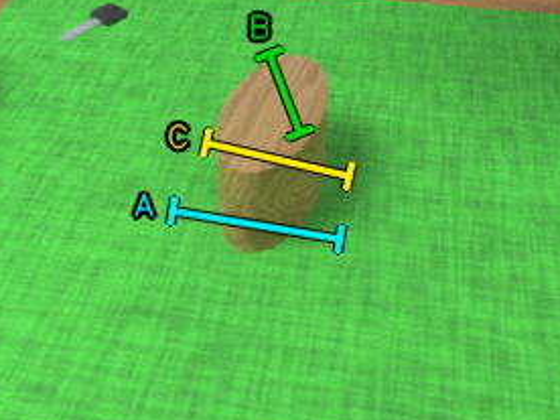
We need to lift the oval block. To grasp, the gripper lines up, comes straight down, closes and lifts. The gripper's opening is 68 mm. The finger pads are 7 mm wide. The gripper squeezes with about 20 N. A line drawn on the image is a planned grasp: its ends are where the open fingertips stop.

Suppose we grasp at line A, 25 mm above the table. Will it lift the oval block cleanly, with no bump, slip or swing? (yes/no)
no
